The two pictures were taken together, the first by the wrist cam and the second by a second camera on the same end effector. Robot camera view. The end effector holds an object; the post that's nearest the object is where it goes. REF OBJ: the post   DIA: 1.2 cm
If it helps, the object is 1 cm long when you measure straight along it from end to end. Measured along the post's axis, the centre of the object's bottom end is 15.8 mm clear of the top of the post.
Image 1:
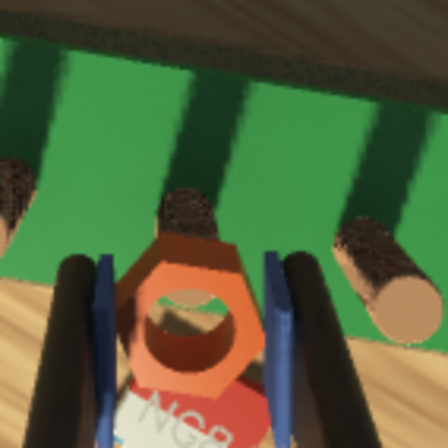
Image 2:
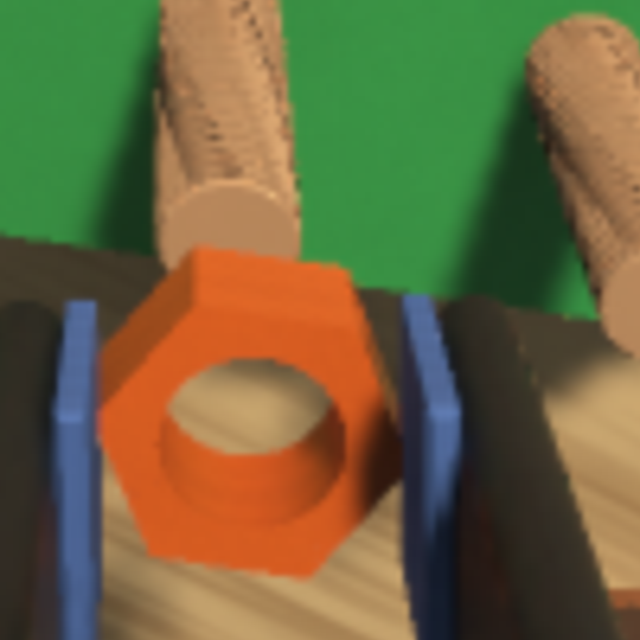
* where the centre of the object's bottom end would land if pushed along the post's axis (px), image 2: (241,253)
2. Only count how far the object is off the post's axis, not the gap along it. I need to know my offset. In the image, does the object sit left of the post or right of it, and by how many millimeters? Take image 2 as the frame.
Right of it, 0.9 mm
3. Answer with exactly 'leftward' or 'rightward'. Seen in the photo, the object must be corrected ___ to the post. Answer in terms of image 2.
leftward
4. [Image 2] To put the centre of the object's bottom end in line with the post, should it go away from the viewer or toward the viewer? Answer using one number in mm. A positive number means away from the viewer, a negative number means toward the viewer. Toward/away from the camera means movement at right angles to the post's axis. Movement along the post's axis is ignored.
-1.0
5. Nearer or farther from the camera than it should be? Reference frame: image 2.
farther
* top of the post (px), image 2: (229,243)
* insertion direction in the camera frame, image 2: [0.01, -0.39, 0.92]
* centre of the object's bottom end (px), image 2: (247,375)
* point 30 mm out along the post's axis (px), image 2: (240,493)
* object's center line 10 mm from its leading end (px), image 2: (252,442)
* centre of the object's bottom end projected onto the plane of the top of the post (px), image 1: (184,266)
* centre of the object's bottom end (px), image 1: (187,296)
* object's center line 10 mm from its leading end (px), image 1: (189,330)
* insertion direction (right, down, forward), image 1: [0.02, -0.06, 1.00]
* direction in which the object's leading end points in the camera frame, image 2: [0.01, -0.23, 0.97]
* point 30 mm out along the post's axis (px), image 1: (197,336)
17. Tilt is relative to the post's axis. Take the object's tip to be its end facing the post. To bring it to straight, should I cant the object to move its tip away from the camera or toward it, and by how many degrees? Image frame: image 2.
Tip toward the camera, 9.8°
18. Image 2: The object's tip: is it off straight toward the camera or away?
Away, by 9.8°.
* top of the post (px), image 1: (190,272)
